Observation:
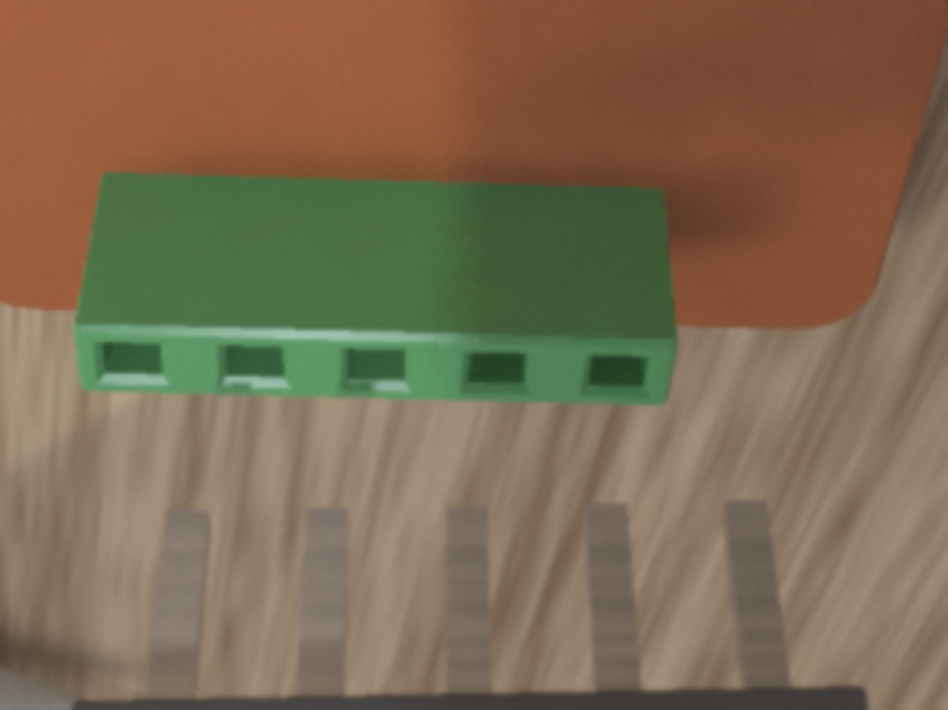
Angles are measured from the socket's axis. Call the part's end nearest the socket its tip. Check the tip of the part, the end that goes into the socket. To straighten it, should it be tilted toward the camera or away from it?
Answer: Away from it
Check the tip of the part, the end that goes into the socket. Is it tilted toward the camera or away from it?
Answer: Toward the camera
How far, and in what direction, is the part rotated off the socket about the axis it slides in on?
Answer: 3 degrees counterclockwise
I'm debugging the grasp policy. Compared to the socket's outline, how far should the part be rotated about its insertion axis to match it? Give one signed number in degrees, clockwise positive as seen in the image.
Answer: 3°
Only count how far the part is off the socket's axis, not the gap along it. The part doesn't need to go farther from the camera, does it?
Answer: Yes, it does.
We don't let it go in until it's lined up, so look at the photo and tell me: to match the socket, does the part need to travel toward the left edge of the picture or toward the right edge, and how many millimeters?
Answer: Toward the left edge, 6 mm
